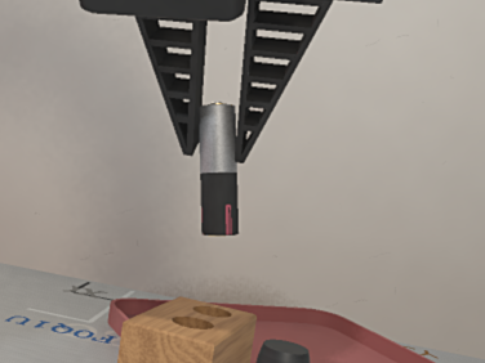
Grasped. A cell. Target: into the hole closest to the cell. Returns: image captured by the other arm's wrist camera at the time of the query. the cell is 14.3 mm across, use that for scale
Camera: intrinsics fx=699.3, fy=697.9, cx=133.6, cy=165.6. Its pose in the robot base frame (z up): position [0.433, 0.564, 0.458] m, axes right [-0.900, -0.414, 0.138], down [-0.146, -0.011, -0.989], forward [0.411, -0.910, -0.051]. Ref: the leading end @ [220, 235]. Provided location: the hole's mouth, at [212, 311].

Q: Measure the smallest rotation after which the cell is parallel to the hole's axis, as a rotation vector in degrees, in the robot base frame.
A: [-1, -11, 0]
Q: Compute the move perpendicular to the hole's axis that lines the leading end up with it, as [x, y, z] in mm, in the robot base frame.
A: [-2.6, 4.5, 0.0]
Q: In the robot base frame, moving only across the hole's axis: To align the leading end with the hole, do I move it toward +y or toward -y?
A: +y
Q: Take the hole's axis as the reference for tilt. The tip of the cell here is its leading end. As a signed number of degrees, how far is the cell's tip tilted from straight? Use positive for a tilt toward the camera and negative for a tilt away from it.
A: +4°
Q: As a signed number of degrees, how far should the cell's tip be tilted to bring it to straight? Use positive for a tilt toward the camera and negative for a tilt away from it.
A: -4°
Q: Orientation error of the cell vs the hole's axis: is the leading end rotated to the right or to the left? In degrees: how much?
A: Right, 10 degrees
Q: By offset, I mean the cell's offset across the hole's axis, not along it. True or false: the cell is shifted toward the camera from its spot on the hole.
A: False
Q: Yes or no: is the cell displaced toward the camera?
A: No
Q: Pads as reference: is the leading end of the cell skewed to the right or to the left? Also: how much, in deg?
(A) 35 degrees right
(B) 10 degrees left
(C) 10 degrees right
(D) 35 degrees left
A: C
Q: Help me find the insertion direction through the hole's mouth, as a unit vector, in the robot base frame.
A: [0.00, 0.00, -1.00]
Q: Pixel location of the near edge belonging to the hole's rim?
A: [211, 316]
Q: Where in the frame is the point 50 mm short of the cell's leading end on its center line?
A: [216, 106]
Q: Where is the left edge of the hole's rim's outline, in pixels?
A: [192, 308]
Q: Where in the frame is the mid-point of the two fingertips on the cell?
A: [216, 151]
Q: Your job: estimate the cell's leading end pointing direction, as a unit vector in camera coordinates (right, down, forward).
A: [0.02, 1.00, -0.04]
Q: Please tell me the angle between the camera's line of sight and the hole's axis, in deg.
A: 76 degrees
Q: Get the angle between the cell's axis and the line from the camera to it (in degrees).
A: 87 degrees
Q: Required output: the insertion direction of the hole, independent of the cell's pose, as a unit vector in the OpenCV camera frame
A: [-0.14, 0.99, 0.05]
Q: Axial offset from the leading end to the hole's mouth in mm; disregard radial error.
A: 28.7 mm
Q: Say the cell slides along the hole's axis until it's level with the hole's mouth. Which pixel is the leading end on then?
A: [209, 307]
